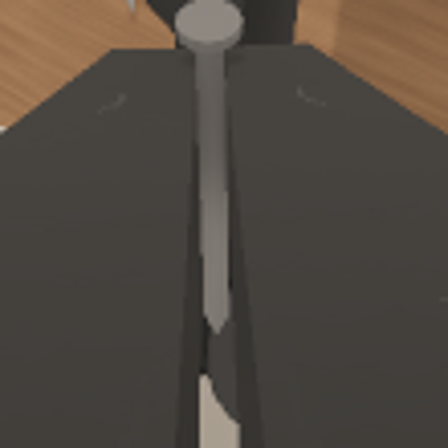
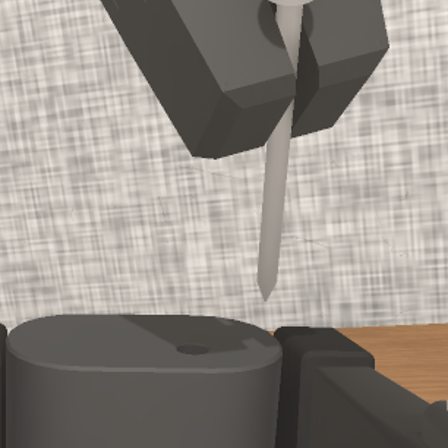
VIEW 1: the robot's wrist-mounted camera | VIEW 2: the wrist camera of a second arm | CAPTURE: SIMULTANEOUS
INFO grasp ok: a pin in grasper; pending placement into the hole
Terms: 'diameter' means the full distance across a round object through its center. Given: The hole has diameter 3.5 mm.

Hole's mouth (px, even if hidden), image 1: (316,320)
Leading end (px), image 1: (217,332)
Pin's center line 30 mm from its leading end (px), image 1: (211,107)
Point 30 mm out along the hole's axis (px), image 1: (247,276)
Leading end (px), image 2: (265,300)
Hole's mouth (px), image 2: (192,348)
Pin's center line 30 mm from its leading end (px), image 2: (284,69)
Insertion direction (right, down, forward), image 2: [-0.01, 0.95, 0.32]
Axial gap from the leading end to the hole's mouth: 4.7 mm
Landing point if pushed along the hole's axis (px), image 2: (262,341)
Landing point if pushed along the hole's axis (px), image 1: (228,337)

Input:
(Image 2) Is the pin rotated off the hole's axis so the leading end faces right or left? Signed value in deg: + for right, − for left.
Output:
+1

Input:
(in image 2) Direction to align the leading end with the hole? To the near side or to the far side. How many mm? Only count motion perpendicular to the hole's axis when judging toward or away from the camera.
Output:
Near side, 4.1 mm

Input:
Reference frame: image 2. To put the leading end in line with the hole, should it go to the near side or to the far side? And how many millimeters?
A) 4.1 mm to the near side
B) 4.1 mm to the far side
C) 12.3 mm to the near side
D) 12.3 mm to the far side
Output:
A

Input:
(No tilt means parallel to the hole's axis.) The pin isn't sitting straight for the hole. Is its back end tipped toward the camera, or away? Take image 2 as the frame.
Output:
Toward

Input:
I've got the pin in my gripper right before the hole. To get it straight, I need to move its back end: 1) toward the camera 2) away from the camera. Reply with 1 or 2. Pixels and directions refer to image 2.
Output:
2

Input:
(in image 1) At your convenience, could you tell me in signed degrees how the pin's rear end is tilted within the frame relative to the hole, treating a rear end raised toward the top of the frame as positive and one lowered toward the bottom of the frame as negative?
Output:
+28°

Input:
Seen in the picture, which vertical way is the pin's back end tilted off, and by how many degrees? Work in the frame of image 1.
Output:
Up, 28°

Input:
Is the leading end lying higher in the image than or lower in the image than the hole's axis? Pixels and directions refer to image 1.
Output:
Lower

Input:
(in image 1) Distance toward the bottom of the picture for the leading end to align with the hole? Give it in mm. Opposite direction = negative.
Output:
-1.0

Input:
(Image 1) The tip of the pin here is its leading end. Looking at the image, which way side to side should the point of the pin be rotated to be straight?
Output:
Right

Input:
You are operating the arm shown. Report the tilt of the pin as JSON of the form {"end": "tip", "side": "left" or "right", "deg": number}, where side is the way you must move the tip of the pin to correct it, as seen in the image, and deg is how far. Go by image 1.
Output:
{"end": "tip", "side": "right", "deg": 12}
